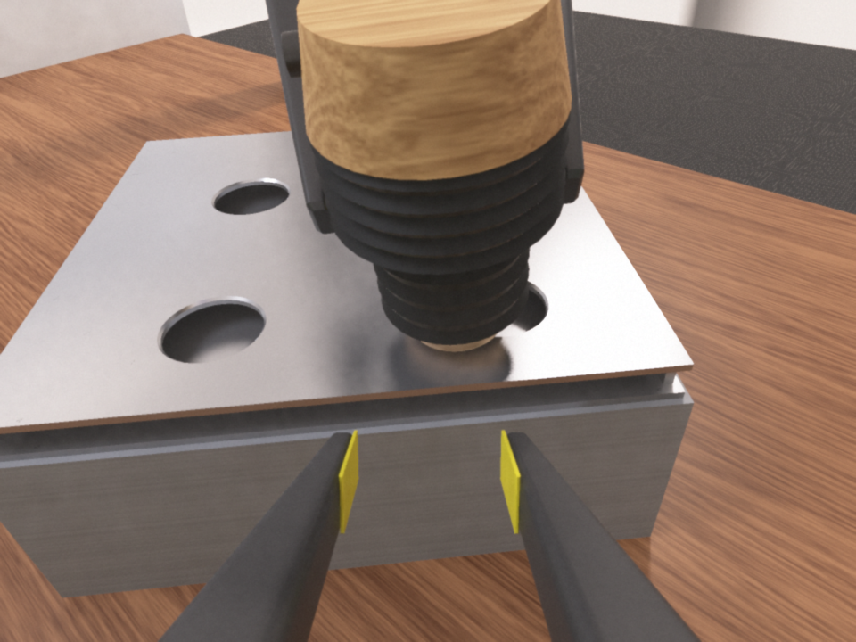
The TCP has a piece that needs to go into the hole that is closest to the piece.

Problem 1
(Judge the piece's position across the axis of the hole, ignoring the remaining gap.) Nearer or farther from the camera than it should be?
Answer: nearer
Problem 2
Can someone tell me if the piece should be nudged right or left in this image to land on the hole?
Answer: It should be nudged right.
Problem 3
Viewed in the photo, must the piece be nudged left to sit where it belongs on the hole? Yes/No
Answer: No
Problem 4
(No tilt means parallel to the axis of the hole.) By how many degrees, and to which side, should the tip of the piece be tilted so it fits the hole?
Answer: 3° to the left
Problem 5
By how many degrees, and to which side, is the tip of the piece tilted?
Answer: 3° to the right
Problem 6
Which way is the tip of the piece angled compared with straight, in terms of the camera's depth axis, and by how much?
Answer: Away from the camera, 9°
